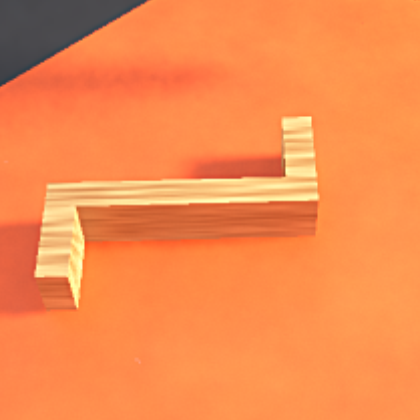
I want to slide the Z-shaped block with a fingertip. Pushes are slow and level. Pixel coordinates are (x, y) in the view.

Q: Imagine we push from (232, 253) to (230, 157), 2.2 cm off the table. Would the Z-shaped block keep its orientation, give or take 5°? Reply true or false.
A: false
